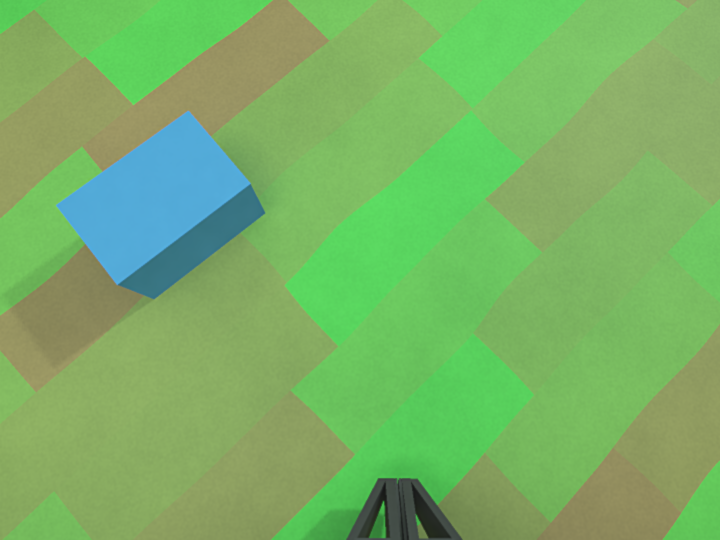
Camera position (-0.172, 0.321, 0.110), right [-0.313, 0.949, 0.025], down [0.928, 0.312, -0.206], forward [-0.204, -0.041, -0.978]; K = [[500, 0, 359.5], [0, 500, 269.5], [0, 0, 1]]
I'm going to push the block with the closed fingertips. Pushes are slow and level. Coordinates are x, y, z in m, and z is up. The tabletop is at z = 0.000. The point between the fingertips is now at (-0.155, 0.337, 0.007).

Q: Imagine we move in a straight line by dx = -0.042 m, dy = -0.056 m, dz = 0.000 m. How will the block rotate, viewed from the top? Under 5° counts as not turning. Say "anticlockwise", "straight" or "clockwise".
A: anticlockwise
